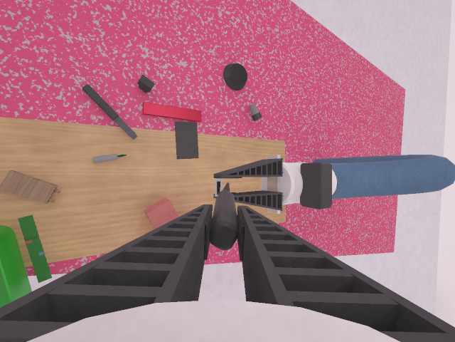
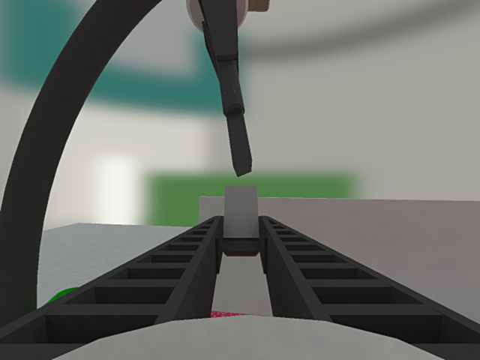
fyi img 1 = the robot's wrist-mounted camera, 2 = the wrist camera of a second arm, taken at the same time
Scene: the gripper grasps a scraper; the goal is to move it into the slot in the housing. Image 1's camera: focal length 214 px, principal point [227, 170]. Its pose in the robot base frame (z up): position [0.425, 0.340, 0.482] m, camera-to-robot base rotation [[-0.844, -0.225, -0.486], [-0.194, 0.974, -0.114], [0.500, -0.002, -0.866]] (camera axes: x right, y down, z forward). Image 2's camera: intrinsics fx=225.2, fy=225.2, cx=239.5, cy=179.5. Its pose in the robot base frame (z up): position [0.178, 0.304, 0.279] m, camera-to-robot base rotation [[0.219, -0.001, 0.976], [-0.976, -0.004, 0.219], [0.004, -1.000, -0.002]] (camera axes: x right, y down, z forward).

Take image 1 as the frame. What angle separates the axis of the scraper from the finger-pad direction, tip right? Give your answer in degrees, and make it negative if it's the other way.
0
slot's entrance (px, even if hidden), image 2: [241, 188]

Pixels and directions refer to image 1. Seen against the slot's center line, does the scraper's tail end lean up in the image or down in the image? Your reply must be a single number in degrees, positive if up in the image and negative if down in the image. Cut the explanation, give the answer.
-7

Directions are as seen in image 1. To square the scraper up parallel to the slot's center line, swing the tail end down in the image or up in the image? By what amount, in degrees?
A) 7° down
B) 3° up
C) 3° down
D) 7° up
D

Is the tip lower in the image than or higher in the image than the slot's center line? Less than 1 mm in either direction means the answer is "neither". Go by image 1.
higher

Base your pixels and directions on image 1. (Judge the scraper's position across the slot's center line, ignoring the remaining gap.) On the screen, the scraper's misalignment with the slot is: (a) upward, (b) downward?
(a) upward

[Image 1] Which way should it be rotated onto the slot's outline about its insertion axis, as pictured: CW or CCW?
CCW

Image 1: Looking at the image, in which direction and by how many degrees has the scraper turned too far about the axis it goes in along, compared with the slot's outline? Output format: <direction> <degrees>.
clockwise 30
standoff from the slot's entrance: 6.2 mm

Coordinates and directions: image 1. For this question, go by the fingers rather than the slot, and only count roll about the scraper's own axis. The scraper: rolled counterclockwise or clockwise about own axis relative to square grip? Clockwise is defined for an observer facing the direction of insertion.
clockwise
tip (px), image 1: [225, 186]
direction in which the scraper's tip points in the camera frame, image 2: [0.13, 0.86, -0.49]
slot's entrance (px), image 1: [218, 187]
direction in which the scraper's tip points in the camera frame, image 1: [-0.01, -0.13, 0.99]
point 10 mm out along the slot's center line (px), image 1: [218, 188]
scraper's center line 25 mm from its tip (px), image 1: [225, 191]
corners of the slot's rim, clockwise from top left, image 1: [216, 181], [220, 181], [220, 194], [216, 194]
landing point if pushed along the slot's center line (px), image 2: [244, 183]

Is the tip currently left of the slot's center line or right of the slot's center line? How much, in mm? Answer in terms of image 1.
7.3 mm right
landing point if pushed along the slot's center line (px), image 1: [225, 186]
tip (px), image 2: [244, 174]
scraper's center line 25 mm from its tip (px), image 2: [239, 141]

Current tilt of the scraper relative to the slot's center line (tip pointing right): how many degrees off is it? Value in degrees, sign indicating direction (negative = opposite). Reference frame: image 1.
1

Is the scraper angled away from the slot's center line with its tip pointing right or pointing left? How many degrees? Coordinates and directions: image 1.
1° right
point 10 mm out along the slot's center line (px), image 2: [240, 174]

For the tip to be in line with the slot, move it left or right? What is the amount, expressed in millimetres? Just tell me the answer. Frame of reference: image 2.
2.0 mm left
